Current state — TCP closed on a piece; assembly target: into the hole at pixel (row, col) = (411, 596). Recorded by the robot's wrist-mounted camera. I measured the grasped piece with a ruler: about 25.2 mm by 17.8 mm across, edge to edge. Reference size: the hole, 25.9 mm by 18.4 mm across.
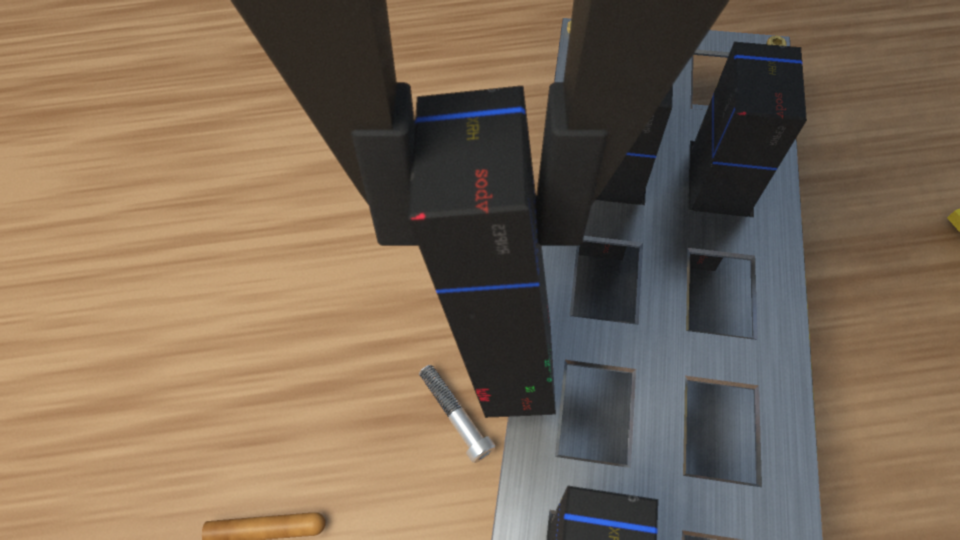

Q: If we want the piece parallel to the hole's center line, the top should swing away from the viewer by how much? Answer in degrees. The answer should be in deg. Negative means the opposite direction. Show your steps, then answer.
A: Lower end at [519, 370]
50 mm back along its center line: [496, 269]
If it were straight, that would be at [523, 288]
The difference has a component of 13.0 px away from the viewer
At about 4.59 px/mm, that's 13.0 / 4.59 = 2.8 mm
Its top leans asin(2.8 / 50) = 3° that way, so its lower end points toward the viewer
So: -3
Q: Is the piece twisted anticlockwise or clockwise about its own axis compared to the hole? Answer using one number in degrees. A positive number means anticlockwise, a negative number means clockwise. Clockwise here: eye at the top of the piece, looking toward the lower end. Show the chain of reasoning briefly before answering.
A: Across its lower end, its midline runs from [487, 372] to [551, 368]
Matched to the hole, that would run from [487, 367] to [551, 373]
So it's rolled about 9° anticlockwise
So: 9
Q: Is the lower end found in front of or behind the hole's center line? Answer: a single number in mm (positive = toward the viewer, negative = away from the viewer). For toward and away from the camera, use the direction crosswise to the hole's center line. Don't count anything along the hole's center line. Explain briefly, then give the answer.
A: Lower end at [519, 370], hole at [596, 411]
Gap along the axis ≈ 15.1 mm
Pushed straight in, it lands at [518, 387]
Its miss has a component of 3.7 px away from the viewer
Scale that way ≈ 3.5 px/mm
Offset = 3.7 / 3.5 = 1.1 mm
So: -1.1
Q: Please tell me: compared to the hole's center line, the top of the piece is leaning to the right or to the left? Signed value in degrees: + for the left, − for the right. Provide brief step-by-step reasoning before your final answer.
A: Lower end at [519, 370]
50 mm back along its center line: [496, 269]
If it were straight, that would be at [523, 288]
The difference has a component of 31.4 px to the left
At about 5.05 px/mm, that's 31.4 / 5.05 = 6.2 mm
Its top leans asin(6.2 / 50) = 7° that way, so its lower end points to the right
So: 7
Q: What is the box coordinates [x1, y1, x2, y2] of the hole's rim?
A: [558, 362, 632, 464]
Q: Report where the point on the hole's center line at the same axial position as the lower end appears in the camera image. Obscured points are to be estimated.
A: [603, 396]
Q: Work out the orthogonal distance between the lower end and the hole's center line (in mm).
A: 22.5 mm
